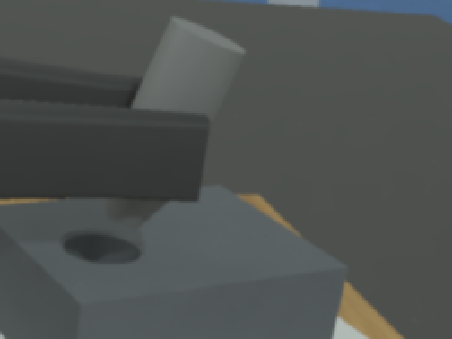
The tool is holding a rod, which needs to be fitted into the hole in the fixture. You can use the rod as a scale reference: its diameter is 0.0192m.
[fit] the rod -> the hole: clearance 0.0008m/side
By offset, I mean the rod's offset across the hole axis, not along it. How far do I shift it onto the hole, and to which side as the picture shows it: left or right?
4 mm to the left
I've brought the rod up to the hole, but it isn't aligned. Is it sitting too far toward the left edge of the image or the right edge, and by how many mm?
The right edge, 4 mm
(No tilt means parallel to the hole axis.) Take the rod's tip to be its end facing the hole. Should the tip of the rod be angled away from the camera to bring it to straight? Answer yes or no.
yes
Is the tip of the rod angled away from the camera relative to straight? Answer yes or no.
no
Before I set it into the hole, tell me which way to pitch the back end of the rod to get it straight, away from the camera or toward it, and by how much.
Toward the camera by 4°
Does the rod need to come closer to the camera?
No.
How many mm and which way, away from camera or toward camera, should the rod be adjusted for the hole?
11 mm away from the camera.
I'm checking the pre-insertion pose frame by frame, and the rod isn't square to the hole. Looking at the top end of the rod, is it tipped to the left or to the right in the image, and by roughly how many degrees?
To the right, about 17°
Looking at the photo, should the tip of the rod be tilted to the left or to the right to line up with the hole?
To the right.
